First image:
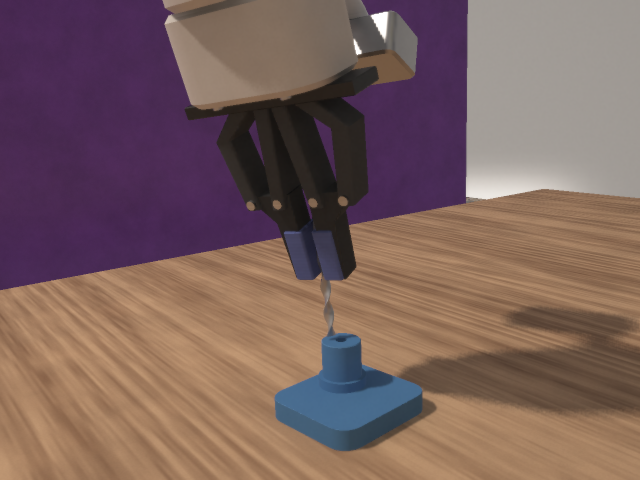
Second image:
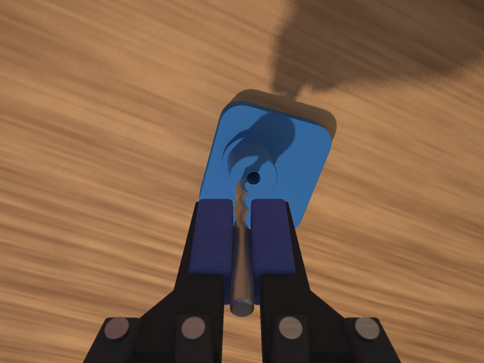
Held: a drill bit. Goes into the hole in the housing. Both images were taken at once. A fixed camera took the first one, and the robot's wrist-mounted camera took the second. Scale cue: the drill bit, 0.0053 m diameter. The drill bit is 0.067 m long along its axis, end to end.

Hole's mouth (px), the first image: [341, 339]
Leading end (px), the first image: [331, 335]
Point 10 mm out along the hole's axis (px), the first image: [340, 320]
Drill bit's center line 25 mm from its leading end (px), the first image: [325, 285]
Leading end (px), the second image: [241, 183]
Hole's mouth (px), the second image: [253, 178]
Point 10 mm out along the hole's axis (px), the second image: [257, 189]
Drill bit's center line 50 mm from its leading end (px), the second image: [241, 261]
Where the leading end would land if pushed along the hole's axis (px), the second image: [241, 181]
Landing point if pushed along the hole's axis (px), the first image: [331, 339]
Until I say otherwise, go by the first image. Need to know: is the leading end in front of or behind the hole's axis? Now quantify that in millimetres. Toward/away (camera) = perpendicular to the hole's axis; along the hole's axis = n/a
Behind, 1 mm
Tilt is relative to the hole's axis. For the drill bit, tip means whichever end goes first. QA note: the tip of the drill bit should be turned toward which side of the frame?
Left
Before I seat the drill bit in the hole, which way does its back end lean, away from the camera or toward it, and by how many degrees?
Away from the camera, by 3 degrees.
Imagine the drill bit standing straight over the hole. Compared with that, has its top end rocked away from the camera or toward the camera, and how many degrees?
Away from the camera, 3 degrees.
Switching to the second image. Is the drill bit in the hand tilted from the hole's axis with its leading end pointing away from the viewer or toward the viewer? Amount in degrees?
Away, 2°
